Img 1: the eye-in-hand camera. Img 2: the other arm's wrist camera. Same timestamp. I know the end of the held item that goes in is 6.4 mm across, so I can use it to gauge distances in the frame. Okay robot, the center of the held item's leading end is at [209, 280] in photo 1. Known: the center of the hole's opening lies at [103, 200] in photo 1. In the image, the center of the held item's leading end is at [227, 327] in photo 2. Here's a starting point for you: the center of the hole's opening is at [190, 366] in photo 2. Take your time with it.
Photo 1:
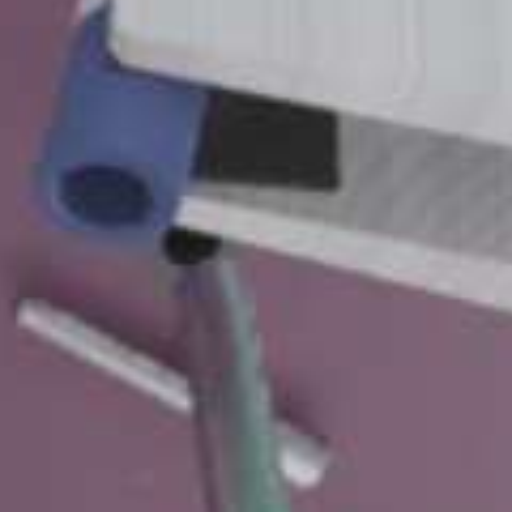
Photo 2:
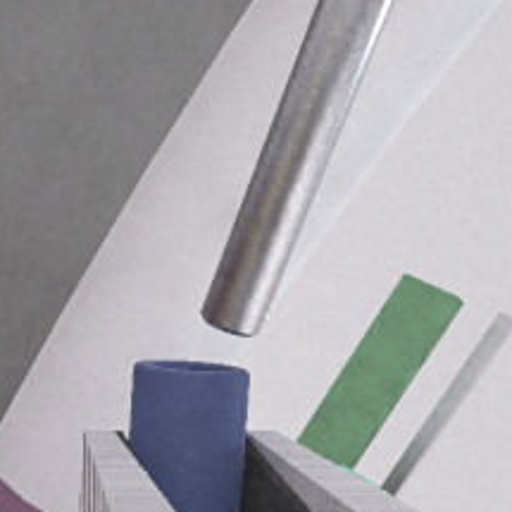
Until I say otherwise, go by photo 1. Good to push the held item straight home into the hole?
Not yet. Tilt the held item's tail end 16° left and 11° farther from the camera, pivoting on its leading end. Shift the held item 10.6 mm left and 0.9 mm closer to the camera. Then push it straight in.
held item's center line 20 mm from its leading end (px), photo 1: [240, 462]
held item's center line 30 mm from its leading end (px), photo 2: [341, 36]
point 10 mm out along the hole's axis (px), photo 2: [196, 282]
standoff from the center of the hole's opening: 5.5 mm
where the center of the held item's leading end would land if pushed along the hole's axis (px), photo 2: [223, 378]
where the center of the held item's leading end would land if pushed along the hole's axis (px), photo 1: [220, 229]
